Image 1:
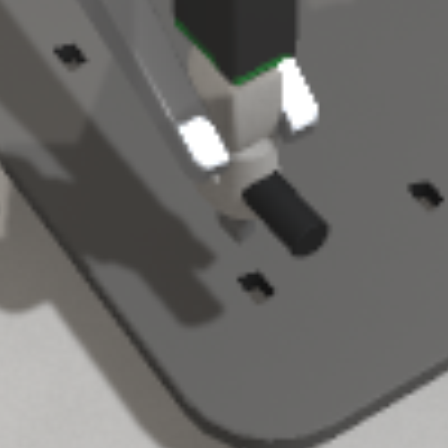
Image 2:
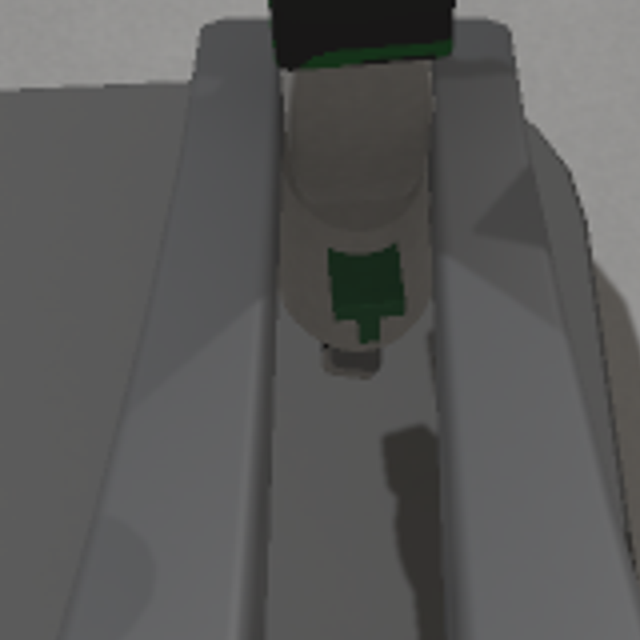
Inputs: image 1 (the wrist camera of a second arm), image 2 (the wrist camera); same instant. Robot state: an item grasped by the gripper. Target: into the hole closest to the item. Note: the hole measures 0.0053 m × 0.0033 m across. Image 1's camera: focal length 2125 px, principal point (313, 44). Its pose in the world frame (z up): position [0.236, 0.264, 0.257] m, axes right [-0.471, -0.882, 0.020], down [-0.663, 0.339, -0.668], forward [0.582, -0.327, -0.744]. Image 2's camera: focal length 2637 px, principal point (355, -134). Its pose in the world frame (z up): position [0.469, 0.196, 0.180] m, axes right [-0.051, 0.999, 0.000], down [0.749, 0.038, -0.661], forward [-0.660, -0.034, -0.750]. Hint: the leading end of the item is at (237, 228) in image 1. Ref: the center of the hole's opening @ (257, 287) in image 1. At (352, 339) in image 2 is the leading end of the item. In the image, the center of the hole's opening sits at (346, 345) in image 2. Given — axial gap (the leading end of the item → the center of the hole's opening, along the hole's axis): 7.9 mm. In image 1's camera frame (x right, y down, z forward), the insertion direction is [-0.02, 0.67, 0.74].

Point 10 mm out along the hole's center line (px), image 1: (257, 240)
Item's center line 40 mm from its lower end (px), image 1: (234, 16)
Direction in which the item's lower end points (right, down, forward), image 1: [-0.02, 0.67, 0.74]
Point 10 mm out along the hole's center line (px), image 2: (346, 260)
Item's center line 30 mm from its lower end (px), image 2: (352, 42)
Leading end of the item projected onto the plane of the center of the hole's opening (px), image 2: (353, 404)
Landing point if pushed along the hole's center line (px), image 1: (237, 264)
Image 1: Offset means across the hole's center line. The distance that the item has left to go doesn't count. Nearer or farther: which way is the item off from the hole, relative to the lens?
Farther
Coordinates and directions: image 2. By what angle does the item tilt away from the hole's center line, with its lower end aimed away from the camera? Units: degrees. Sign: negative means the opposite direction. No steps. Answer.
0
